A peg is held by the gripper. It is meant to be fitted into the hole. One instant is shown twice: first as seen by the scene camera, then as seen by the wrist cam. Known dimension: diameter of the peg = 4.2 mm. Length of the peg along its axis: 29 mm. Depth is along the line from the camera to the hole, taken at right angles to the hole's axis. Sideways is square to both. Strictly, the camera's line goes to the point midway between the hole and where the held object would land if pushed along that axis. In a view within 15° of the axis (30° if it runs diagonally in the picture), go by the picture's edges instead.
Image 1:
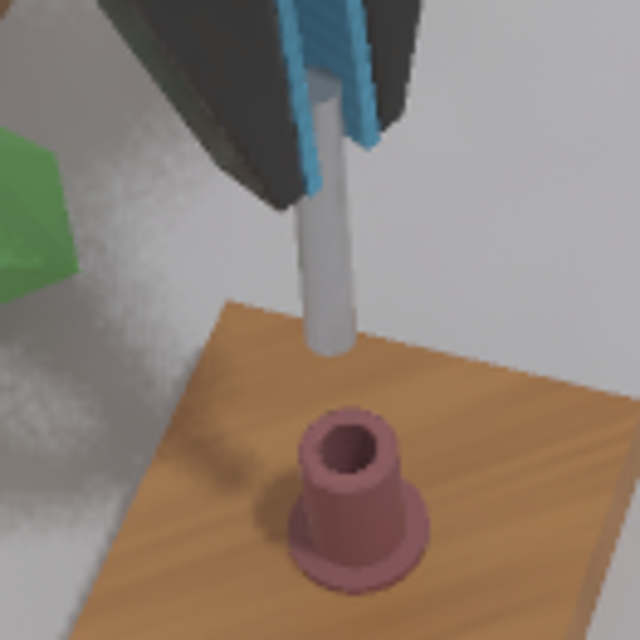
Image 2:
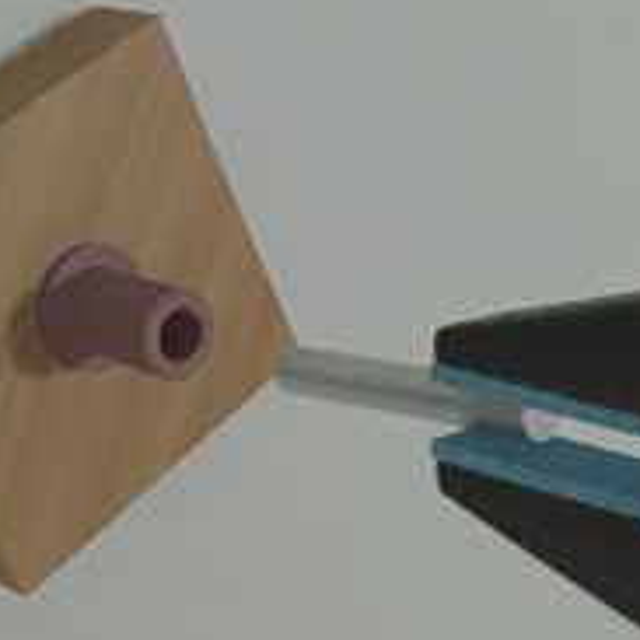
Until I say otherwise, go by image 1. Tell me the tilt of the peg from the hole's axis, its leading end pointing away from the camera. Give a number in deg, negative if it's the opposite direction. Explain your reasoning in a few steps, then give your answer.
Leading end at (330, 335)
20 mm back along its center line: (318, 165)
If it were straight, that would be at (310, 184)
The difference has a component of 18.6 px away from the camera
At about 10.37 px/mm, that's 18.6 / 10.37 = 1.8 mm
Its rear end leans asin(1.8 / 20) = 5° that way, so its leading end points towards the camera
=> -5

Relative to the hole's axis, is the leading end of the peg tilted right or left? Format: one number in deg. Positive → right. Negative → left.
-2

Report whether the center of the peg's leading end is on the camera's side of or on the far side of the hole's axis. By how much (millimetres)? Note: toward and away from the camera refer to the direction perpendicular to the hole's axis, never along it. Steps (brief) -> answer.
Image 1: leading end at (330, 335), hole at (347, 447)
Image 2: leading end at (294, 369), hole at (181, 335)
Let g be the gap along the axis, d the offset away from image 1's camera, and s the offset to the right in image 1
s ≈ -0.1 mm
In image 1 it looks 9.1 mm out along the axis: 0.54 g + 0.84 d = 9.1
In image 2 it looks 9.8 mm out along the axis: 0.66 g - 0.73 d + 0.2 s = 9.8
Solving: g = 15.7 mm, d = 0.7 mm
=> far side, 0.7 mm
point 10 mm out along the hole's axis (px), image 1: (339, 382)
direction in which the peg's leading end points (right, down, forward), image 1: [-0.05, 0.70, 0.71]
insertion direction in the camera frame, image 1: [-0.02, 0.63, 0.78]
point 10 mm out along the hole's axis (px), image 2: (254, 357)
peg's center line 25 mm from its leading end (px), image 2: (507, 407)
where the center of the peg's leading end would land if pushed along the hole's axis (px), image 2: (176, 333)
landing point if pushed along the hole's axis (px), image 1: (345, 441)

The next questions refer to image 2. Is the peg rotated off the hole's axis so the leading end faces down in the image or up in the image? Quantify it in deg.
down, 4°

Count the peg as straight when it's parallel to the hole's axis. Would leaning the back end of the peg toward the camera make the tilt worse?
Yes

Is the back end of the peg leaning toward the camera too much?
Yes
